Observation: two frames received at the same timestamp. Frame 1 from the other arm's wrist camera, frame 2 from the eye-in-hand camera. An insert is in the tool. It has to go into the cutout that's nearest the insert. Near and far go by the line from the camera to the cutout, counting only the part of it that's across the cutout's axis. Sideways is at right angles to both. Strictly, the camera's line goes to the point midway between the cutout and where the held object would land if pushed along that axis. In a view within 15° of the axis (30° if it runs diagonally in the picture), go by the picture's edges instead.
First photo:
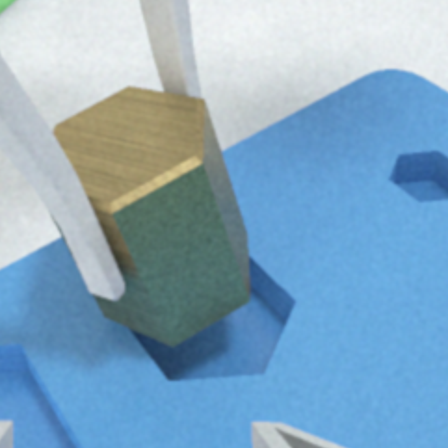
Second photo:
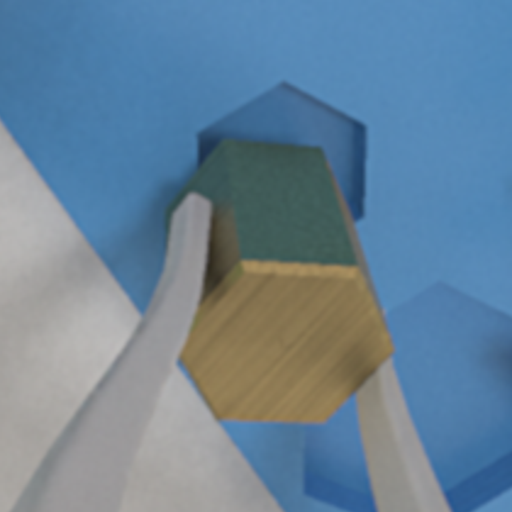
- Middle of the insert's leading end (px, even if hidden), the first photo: [178, 279]
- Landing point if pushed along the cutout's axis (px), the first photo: [180, 292]
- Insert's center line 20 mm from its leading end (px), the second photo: [271, 272]
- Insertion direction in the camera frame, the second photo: [-0.20, -0.32, 0.93]
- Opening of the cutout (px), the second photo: [283, 176]
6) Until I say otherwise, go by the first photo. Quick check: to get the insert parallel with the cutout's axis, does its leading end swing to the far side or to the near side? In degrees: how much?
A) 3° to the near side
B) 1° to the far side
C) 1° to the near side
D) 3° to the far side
D
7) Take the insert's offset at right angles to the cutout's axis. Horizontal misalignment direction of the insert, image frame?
left
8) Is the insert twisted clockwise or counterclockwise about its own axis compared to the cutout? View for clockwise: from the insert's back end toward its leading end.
Counterclockwise
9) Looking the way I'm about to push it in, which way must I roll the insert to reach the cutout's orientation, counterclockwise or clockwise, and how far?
Clockwise, 23°.
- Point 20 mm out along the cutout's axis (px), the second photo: [302, 213]
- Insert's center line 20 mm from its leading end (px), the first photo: [152, 216]
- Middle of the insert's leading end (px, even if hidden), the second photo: [260, 212]
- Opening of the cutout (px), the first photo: [206, 309]
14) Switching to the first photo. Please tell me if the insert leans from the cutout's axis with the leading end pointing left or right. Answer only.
Right
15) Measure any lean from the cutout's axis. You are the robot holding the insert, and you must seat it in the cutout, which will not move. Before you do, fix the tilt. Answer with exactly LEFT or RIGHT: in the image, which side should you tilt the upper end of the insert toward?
RIGHT
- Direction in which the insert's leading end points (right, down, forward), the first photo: [0.33, 0.75, 0.57]
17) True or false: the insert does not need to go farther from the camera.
True
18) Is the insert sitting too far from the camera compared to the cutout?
Yes
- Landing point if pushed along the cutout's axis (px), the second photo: [256, 204]
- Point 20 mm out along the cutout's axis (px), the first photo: [201, 250]
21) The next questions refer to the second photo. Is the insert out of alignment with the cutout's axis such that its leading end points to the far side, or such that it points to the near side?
Near side
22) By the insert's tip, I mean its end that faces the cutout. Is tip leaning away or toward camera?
toward
